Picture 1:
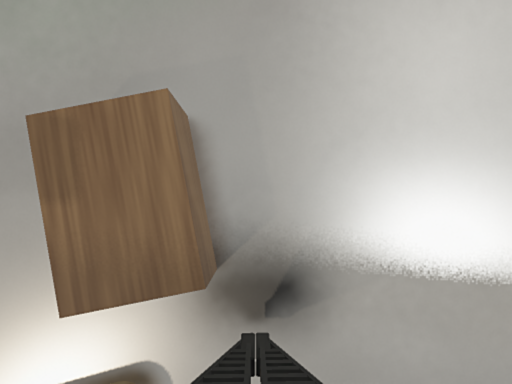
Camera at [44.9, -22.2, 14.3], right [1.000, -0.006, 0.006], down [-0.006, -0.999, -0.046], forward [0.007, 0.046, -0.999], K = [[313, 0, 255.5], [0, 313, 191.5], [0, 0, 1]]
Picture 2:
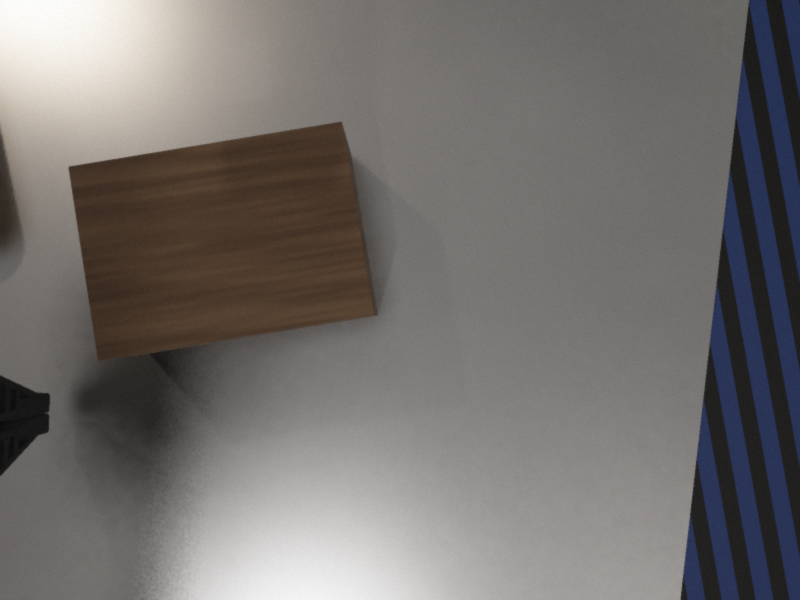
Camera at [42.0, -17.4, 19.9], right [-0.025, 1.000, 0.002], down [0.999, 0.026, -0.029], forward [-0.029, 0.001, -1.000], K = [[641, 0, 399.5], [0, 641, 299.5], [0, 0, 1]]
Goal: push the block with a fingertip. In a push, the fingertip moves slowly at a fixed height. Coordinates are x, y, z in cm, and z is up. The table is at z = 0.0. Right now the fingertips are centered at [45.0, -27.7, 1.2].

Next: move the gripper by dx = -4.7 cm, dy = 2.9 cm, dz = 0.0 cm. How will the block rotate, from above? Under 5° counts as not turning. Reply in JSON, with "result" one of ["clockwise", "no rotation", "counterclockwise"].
{"result": "clockwise"}

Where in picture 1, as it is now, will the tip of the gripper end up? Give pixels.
[140, 269]

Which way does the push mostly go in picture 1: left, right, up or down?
left

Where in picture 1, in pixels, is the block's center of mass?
[133, 202]
